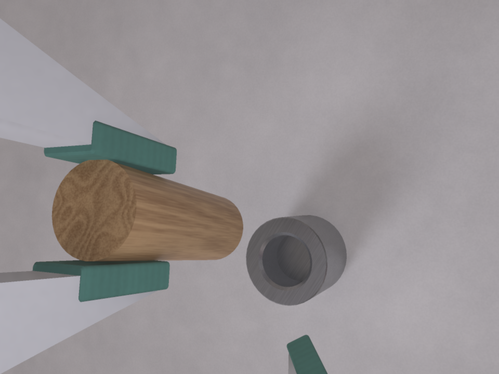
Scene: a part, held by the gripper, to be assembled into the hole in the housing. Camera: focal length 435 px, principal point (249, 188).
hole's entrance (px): (284, 261)
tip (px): (213, 227)
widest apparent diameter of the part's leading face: 64 px
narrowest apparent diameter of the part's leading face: 58 px
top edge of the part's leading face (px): (208, 196)
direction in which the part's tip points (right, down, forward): [0.34, 0.15, 0.93]
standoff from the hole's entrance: 40.5 mm
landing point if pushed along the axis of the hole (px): (269, 221)
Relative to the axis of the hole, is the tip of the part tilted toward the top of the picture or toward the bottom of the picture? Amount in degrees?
down, 5°
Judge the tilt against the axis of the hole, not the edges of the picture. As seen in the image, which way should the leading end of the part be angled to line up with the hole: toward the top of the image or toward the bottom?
top
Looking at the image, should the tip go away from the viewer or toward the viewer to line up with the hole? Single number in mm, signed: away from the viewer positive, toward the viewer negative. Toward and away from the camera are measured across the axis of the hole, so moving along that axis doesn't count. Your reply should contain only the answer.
-2.6
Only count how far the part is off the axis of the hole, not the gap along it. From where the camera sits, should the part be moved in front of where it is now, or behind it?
in front
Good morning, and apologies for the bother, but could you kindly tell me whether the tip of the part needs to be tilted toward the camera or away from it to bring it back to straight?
Toward
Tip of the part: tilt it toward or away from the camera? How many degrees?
Toward, 9°
